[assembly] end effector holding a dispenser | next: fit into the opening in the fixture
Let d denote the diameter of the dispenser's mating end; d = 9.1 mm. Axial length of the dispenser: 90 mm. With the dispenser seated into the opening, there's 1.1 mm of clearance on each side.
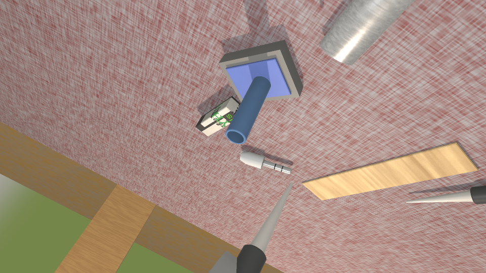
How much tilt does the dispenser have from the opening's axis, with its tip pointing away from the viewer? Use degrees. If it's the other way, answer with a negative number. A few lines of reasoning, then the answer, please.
If it were straight, the dispenser would be seen about 59° from end-on
It's seen about 53° from end-on
Its back end leans 59 - 53 = 6° toward the viewer, so its tip points away from the viewer
Answer: 6
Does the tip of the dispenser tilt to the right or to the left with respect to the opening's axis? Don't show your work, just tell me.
right
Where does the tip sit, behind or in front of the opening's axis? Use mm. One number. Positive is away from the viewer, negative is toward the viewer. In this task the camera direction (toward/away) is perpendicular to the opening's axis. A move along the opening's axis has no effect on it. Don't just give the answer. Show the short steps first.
Tip at [291, 183], opening at [235, 137]
Gap along the axis ≈ 9.1 mm
Pushed straight in, it lands at [295, 171]
Its miss has a component of 10.0 px away from the viewer
Scale that way ≈ 0.89 px/mm
Offset = 10.0 / 0.89 = 11.2 mm
Answer: 11.2
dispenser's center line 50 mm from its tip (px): [255, 250]
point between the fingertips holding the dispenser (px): [243, 270]
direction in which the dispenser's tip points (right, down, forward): [0.48, -0.61, 0.64]
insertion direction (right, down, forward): [0.35, -0.73, 0.59]
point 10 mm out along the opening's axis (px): [229, 149]
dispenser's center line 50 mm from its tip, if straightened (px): [267, 260]
